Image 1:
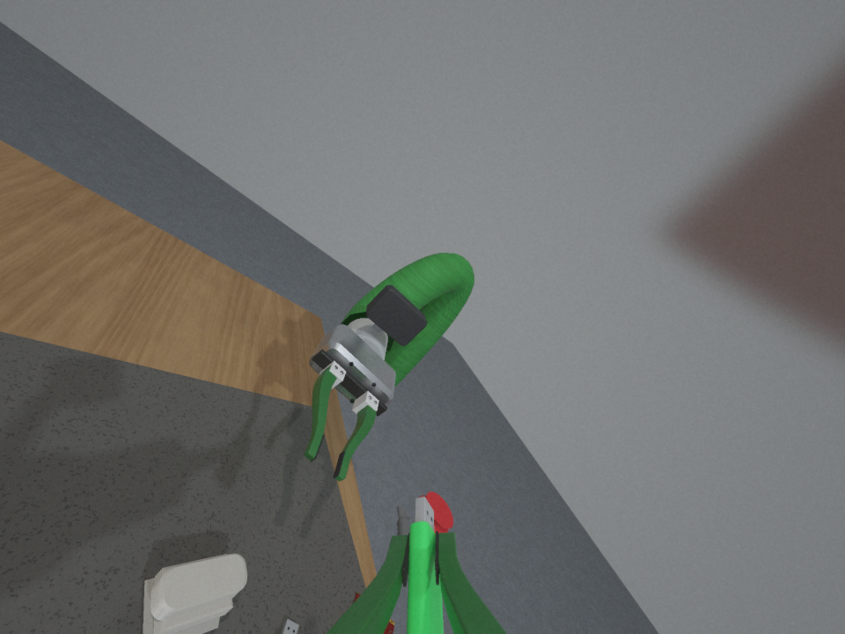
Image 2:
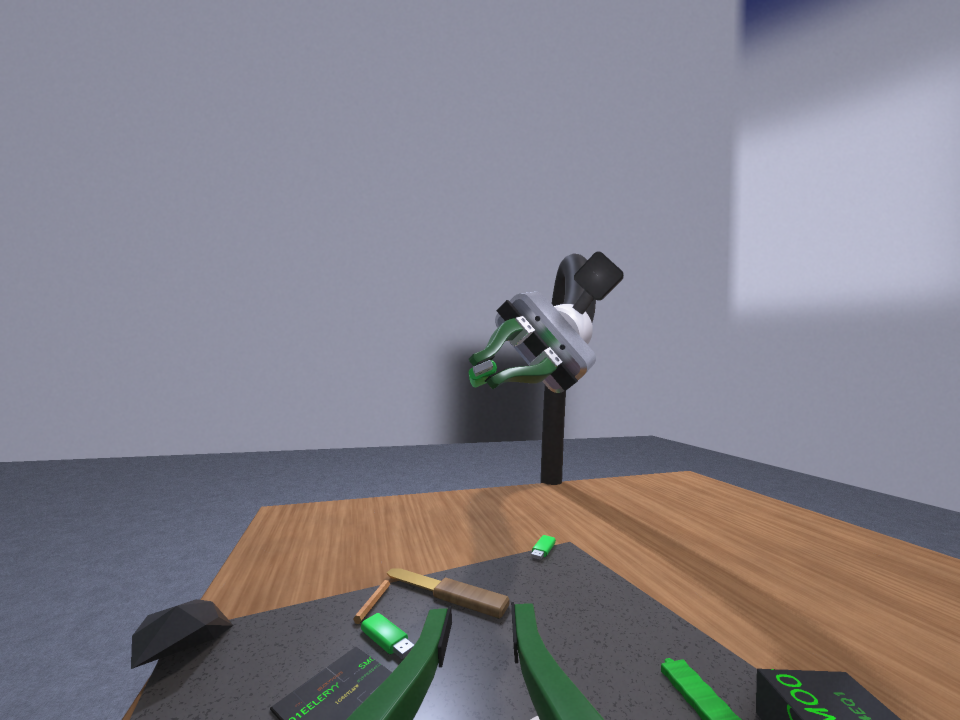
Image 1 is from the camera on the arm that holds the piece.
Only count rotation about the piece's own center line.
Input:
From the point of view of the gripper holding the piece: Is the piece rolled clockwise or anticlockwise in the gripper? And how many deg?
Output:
Anticlockwise, 16°
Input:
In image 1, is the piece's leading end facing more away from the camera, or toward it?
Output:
Away
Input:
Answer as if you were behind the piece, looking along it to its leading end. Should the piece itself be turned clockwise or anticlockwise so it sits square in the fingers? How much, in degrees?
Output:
Clockwise, 16°
